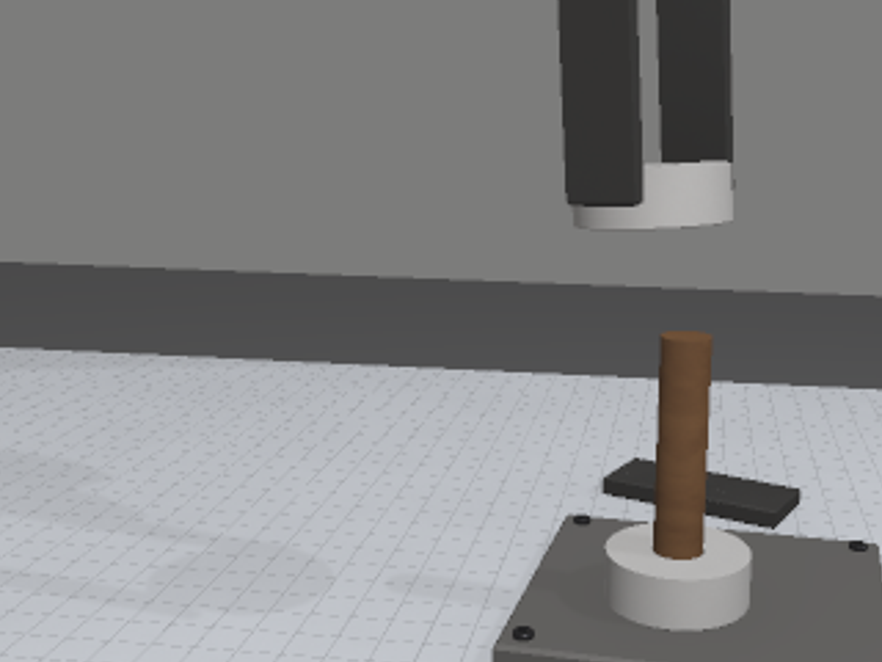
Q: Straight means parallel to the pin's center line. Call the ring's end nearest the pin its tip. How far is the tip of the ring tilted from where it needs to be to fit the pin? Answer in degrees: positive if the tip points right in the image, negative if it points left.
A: +3.8°
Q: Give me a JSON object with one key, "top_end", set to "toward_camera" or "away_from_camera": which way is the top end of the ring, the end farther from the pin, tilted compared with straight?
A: {"top_end": "away_from_camera"}
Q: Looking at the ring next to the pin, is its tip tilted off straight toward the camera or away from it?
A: Its tip is tilted off toward the camera.
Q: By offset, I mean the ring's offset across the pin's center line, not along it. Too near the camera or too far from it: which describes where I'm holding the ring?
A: Too near the camera.
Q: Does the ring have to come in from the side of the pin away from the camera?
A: No
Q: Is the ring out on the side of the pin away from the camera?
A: No
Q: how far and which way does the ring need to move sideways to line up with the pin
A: 8.1 mm right
